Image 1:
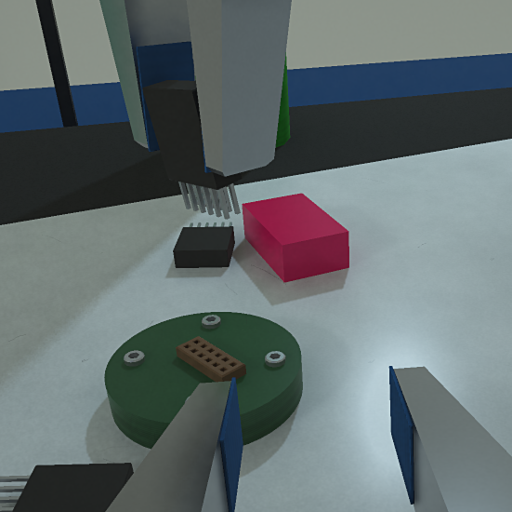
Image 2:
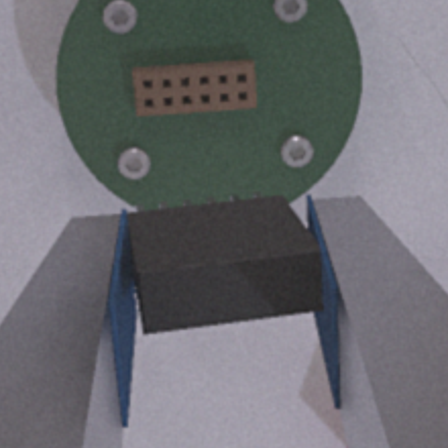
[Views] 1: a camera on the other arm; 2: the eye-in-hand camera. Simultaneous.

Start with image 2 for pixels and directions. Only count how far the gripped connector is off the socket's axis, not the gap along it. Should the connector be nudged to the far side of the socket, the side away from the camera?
No
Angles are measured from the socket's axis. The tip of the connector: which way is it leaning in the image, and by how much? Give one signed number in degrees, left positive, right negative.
6°
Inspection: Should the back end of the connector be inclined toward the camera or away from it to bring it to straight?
The back end should be inclined 5° away from the camera.
